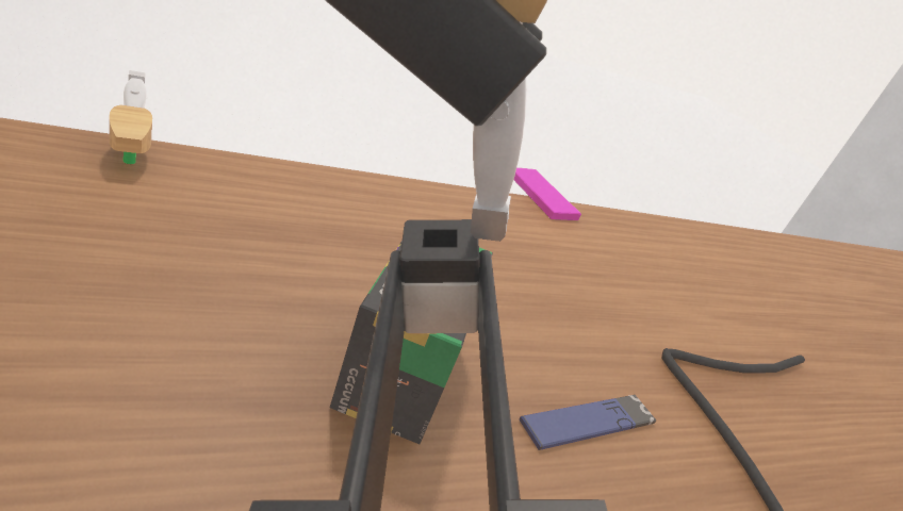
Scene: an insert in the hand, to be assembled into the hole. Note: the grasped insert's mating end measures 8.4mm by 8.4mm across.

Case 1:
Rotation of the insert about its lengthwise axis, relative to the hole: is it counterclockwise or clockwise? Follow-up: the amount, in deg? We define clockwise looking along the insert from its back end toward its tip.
clockwise, 9°

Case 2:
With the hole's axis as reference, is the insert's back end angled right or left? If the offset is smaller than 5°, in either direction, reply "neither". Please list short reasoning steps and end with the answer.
Tip at (489, 233)
20 mm back along its center line: (495, 159)
If it were straight, that would be at (491, 159)
The difference has a component of 4.5 px right
At about 4.32 px/mm, that's 4.5 / 4.32 = 1.0 mm
Its back end leans asin(1.0 / 20) = 3° that way, so its tip points left
=> neither

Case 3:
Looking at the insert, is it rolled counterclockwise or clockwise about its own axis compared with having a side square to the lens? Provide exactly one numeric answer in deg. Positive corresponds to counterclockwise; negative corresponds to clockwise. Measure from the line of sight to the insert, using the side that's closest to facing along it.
-4
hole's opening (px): (440, 238)
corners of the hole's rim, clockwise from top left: (423, 229), (457, 229), (457, 247), (422, 247)
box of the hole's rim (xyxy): [422, 229, 457, 247]
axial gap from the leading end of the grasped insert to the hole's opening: 1.6 mm
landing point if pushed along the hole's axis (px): (488, 238)
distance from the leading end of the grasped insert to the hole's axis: 12.3 mm
